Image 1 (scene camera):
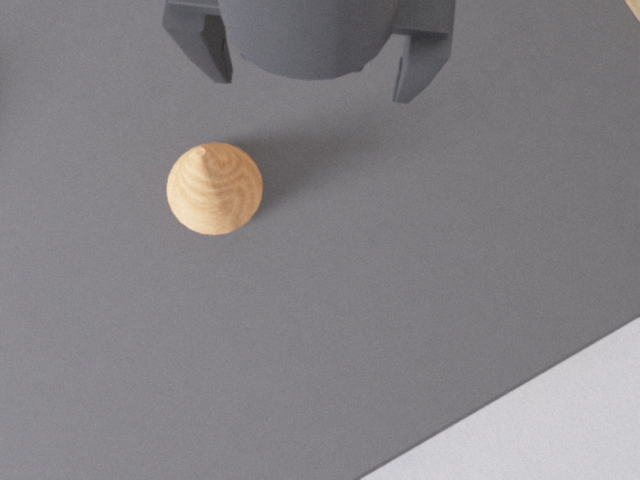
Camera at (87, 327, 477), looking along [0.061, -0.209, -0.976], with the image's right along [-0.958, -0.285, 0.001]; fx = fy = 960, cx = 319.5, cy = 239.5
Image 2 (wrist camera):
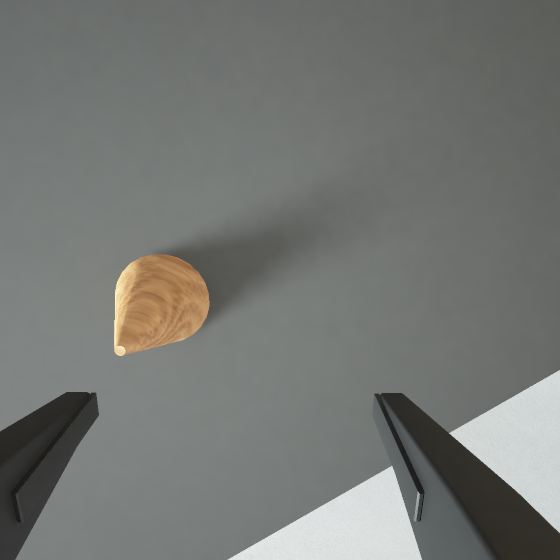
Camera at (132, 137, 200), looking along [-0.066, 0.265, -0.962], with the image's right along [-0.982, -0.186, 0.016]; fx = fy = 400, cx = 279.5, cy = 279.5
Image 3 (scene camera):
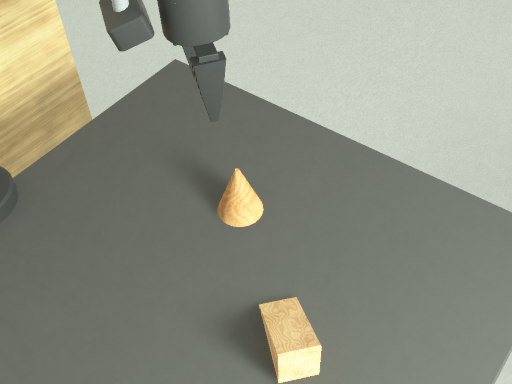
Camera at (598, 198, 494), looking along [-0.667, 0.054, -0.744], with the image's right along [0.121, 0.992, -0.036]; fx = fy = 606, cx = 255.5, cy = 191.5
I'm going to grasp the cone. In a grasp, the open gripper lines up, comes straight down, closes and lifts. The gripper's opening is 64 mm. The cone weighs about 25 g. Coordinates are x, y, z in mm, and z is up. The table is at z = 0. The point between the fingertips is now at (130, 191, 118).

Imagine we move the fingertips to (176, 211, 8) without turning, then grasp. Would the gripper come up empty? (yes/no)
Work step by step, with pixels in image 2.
Open fingertips: (96, 297) and (223, 298)
Their height above the table: 8 mm
Way in: clear.
The fingers overlap it by 53 mm from their tips.
Width at the pads: 42 mm
Once gripped, the pads press on it about 20° from head-on.
Weight: about 25 g
Center of mass: (153, 310), 3 mm horizontally from the middle of where it's gripped
The pads can hold that.
Answer: no

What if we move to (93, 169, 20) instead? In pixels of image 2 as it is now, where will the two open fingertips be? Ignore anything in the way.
(273, 251) and (411, 253)

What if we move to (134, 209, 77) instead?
(135, 378) and (322, 378)

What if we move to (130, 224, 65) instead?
(151, 399) and (318, 399)

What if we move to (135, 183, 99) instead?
(113, 334) and (347, 336)
